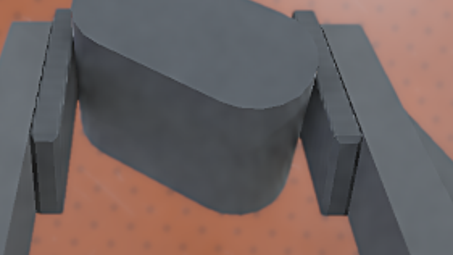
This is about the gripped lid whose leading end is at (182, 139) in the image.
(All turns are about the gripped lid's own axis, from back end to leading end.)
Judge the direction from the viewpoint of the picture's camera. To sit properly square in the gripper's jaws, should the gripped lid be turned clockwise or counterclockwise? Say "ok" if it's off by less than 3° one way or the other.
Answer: Counterclockwise

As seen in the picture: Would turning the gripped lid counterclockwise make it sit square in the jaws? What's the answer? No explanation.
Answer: Yes
